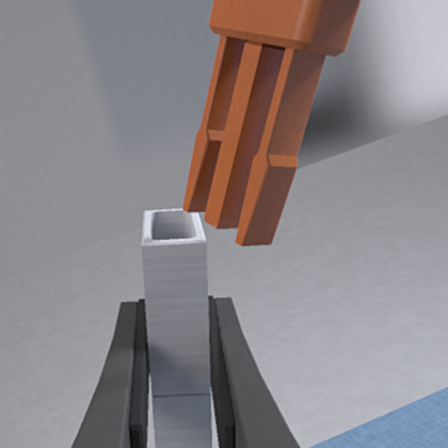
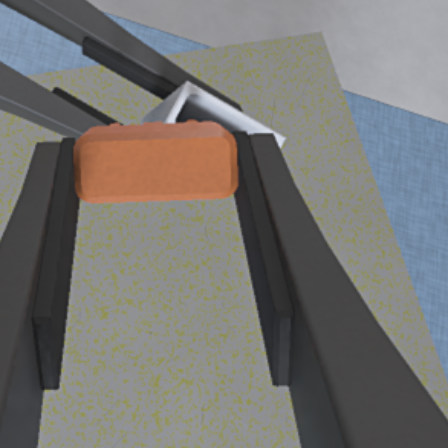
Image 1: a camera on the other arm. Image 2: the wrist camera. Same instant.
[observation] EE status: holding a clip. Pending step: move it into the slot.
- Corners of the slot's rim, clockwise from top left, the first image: (150, 211), (190, 209), (197, 238), (149, 240)
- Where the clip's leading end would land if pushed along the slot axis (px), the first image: (224, 240)
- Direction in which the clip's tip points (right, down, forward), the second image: [0.07, -0.02, 1.00]
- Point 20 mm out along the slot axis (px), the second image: (254, 119)
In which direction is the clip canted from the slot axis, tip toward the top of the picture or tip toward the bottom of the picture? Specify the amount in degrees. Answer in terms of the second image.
Up, 11°
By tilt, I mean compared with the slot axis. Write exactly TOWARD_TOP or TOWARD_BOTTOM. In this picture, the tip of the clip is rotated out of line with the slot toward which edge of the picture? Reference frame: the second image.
TOWARD_TOP
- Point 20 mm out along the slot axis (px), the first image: (166, 113)
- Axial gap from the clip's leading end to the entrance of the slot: 2 mm
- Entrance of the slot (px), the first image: (171, 223)
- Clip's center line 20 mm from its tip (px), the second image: (154, 148)
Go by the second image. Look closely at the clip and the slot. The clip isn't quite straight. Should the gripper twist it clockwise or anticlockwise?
clockwise
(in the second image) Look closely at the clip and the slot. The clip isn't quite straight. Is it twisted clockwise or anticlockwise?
anticlockwise
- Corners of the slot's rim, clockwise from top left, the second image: (190, 90), (277, 139), (258, 175), (171, 125)
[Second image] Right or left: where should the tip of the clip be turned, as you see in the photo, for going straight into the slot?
left
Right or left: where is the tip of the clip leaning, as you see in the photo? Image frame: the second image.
right
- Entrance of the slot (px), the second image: (224, 132)
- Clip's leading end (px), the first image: (224, 226)
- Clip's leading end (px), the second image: (153, 138)
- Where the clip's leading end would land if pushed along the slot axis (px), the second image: (151, 140)
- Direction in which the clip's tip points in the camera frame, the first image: [-0.18, 0.91, 0.37]
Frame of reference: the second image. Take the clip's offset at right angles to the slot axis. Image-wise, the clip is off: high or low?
Low
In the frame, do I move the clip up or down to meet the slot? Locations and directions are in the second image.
up
